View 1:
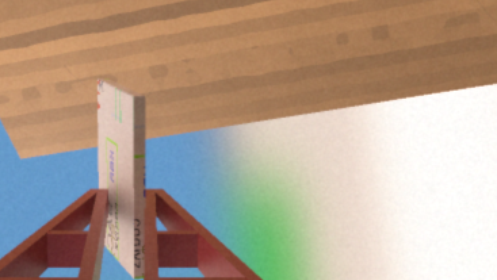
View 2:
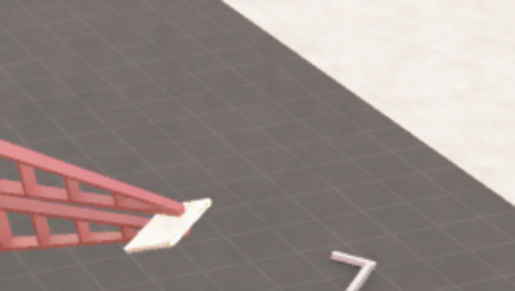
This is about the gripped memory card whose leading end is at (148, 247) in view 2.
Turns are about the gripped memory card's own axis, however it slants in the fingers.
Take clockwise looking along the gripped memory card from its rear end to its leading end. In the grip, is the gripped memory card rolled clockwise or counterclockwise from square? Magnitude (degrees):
clockwise, 17°

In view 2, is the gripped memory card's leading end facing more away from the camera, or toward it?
toward
